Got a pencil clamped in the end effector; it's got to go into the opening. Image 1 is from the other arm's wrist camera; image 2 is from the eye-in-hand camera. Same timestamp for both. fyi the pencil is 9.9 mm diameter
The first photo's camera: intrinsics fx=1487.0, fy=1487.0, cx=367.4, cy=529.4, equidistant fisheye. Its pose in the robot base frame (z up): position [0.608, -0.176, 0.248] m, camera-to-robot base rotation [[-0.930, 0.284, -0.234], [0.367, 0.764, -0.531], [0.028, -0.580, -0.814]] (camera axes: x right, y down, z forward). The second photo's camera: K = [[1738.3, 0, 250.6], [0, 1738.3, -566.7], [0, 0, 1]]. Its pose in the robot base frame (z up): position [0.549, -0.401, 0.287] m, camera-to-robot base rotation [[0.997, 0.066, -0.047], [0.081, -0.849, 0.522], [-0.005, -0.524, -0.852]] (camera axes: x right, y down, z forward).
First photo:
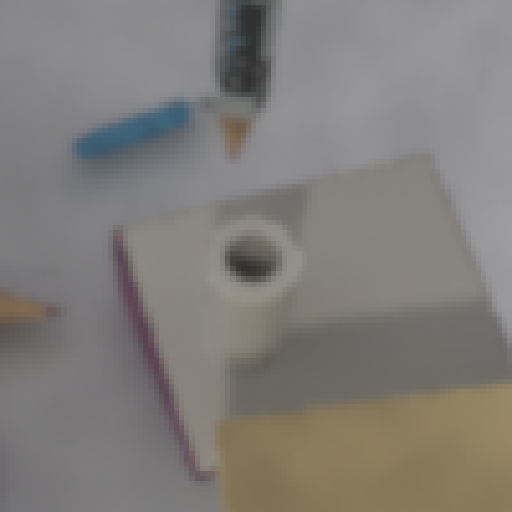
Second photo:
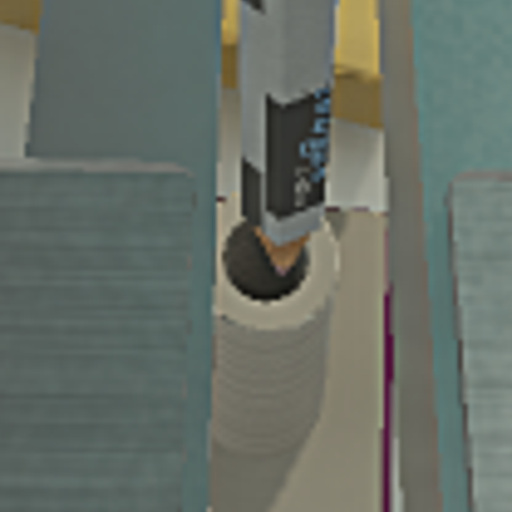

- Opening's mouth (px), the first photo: (252, 257)
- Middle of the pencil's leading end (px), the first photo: (231, 159)
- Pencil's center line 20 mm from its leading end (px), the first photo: (239, 93)
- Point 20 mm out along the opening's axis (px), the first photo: (261, 207)
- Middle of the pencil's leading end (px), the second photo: (282, 271)
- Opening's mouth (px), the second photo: (265, 257)
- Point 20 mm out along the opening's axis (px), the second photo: (270, 176)
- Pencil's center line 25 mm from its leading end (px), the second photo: (285, 172)
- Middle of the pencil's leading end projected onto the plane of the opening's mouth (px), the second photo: (277, 350)
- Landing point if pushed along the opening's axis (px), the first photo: (224, 212)
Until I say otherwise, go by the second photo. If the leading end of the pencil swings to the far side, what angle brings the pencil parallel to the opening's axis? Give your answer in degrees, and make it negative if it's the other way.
-4
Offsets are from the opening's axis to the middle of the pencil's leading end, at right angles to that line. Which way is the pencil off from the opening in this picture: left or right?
right
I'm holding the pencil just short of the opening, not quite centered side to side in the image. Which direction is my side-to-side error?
Rightward.
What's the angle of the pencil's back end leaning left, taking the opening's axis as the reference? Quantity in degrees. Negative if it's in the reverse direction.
1
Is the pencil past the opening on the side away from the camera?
No
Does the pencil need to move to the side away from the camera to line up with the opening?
Yes
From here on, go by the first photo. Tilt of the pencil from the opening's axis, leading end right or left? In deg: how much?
Right, 1°
